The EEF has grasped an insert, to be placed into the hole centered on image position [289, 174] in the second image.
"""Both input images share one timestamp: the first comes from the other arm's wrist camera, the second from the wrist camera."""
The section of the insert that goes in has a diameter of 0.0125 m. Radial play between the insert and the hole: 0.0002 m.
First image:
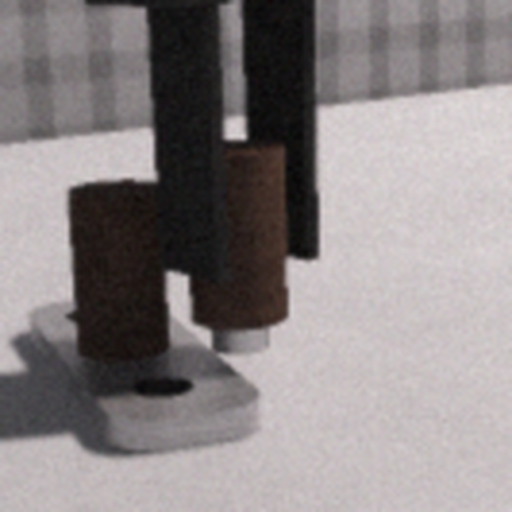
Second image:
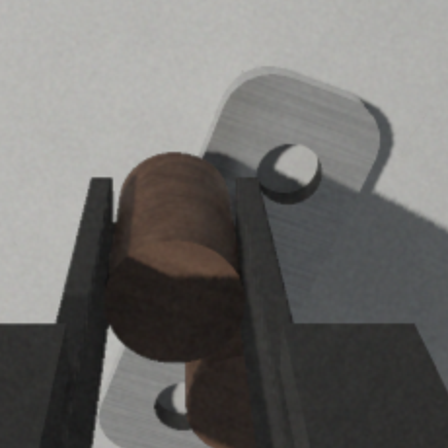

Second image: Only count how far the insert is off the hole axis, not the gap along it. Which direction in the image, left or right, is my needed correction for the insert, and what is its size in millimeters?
Right, 23 mm
